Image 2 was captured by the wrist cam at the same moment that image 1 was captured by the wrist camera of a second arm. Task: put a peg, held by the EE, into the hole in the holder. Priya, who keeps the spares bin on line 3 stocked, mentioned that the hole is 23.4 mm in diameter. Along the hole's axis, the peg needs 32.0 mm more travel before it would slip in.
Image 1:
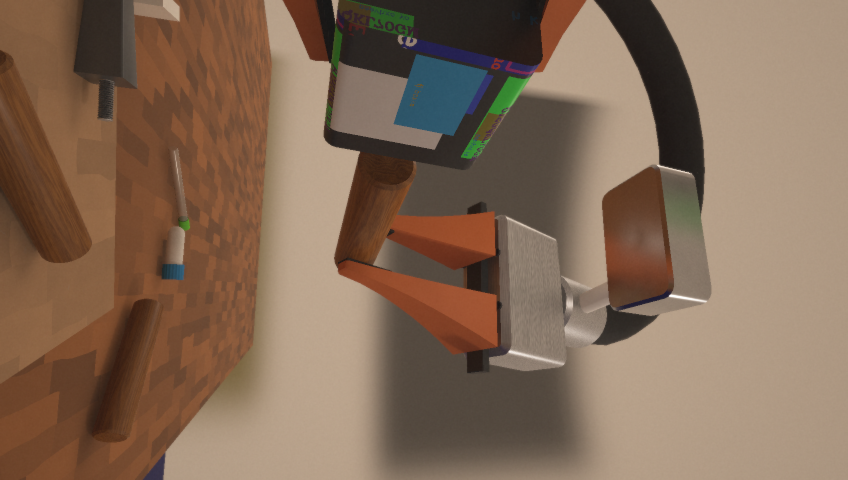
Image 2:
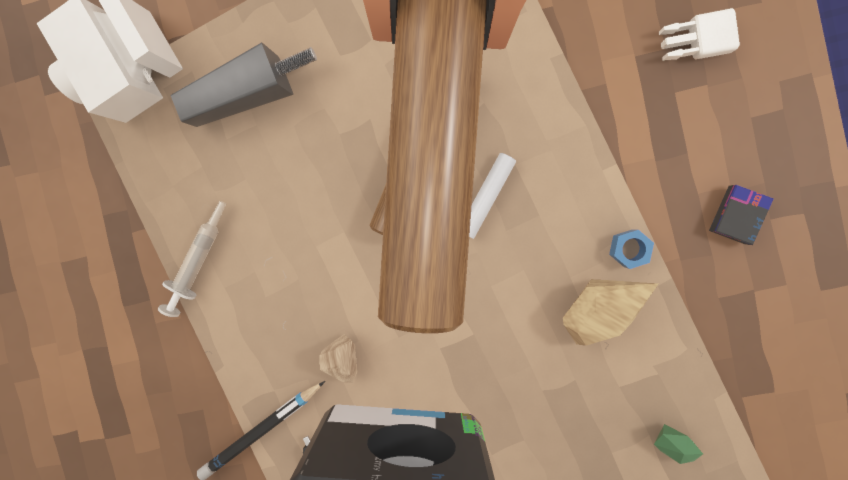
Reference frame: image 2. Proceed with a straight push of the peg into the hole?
Yes. It's lined up and straight, so slide it straight in.
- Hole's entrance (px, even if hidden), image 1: [407, 107]
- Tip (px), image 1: [388, 162]
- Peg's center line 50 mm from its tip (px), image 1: [368, 219]
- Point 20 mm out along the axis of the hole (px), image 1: [394, 143]
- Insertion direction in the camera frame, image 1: [0.26, -0.38, -0.89]
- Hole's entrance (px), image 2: [411, 443]
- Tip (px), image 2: [420, 324]
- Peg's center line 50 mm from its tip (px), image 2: [433, 131]
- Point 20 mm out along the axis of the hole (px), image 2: [416, 369]
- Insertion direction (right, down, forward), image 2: [-0.07, 1.00, 0.05]
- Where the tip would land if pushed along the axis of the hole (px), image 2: [411, 443]
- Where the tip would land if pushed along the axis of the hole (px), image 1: [407, 107]
